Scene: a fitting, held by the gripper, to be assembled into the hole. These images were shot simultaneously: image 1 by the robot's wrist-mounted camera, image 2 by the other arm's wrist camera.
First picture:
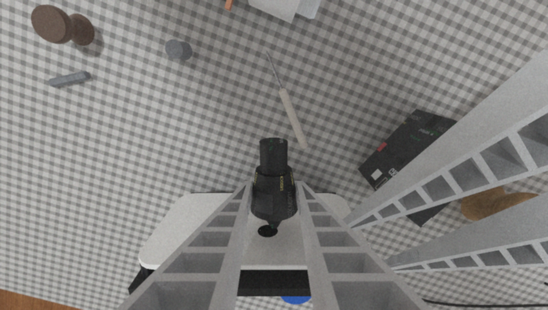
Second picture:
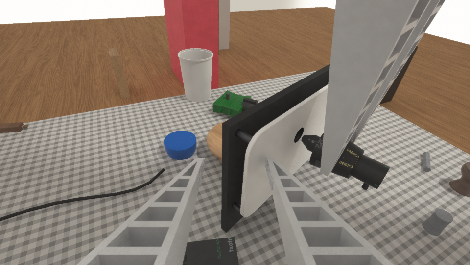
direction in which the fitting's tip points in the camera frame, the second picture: [-0.73, -0.43, 0.53]
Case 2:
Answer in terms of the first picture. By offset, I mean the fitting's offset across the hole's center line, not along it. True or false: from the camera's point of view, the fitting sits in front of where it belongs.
True
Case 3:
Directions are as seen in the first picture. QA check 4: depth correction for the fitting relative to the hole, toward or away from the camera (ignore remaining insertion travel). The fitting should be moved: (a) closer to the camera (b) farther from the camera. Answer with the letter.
b
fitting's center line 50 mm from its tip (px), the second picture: [371, 172]
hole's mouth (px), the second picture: [298, 135]
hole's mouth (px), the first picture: [267, 230]
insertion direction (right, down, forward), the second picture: [-0.73, -0.44, 0.53]
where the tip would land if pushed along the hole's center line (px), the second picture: [296, 134]
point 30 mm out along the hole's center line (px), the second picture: [335, 153]
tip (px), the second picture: [303, 138]
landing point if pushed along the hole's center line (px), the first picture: [274, 233]
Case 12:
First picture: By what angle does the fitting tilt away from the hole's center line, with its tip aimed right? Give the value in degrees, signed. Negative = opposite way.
0
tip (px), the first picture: [274, 226]
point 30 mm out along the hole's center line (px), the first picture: [267, 190]
